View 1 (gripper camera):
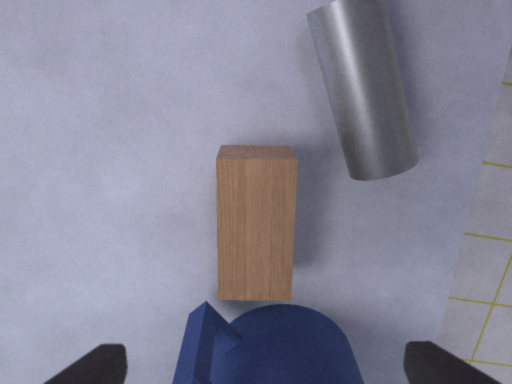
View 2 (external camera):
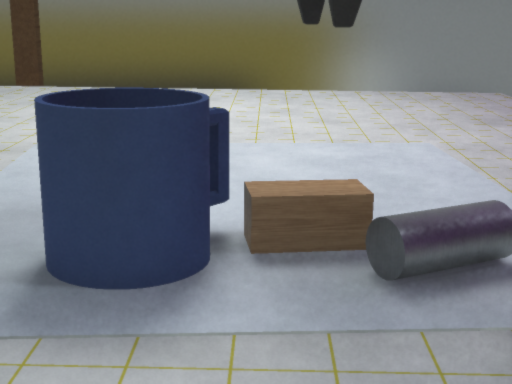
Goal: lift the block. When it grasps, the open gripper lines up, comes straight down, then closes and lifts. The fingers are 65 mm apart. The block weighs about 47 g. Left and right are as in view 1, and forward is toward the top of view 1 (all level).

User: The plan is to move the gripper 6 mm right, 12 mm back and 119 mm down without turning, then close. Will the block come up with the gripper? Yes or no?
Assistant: Yes

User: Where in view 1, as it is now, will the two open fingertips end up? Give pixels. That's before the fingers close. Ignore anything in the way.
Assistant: (205, 221) and (329, 220)

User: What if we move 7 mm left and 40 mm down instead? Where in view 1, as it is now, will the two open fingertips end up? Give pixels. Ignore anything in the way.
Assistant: (140, 273) and (338, 272)

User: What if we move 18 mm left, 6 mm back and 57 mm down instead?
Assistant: (124, 266) and (300, 265)

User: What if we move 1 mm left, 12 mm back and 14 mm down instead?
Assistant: (140, 359) and (376, 357)

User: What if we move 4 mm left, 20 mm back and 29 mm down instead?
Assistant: (147, 347) and (351, 345)
